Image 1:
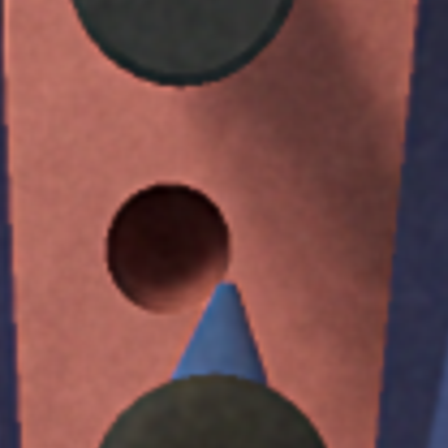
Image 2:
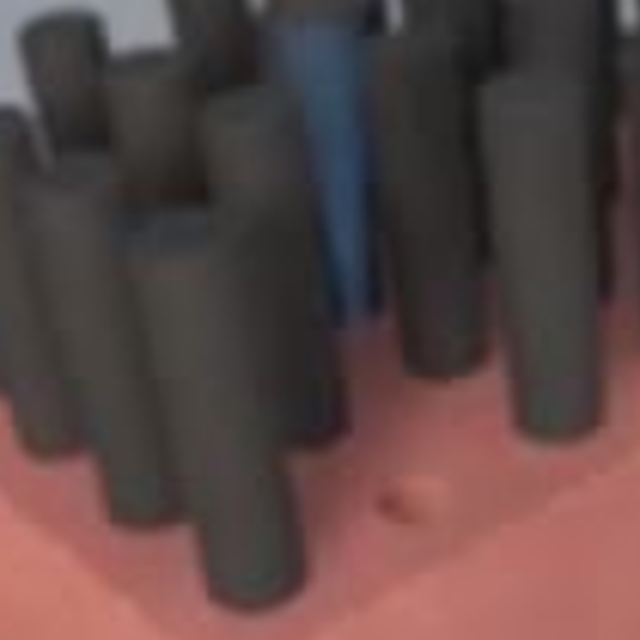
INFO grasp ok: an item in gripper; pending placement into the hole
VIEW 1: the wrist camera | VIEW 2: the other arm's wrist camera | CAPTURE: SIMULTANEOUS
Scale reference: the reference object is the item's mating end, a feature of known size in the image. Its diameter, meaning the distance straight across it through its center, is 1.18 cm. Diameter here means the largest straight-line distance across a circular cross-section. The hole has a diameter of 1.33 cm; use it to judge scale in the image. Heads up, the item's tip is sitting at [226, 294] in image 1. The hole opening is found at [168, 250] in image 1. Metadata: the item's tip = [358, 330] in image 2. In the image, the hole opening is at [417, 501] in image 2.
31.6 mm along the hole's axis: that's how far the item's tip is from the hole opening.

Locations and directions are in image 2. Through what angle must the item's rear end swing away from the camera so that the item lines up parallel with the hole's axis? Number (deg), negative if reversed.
1
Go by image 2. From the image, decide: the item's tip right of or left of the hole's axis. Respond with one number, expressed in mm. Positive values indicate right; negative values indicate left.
-5
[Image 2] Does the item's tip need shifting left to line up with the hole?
No
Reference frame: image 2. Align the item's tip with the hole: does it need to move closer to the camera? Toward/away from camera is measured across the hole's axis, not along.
Yes
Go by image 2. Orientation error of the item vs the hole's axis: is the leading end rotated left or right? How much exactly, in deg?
Left, 2 deg
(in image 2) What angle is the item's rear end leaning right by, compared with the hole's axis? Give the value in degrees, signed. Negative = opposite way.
2
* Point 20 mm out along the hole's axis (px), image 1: [166, 294]
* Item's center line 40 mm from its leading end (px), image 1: [216, 432]
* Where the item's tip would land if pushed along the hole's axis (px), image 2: [384, 495]
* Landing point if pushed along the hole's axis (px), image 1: [220, 224]
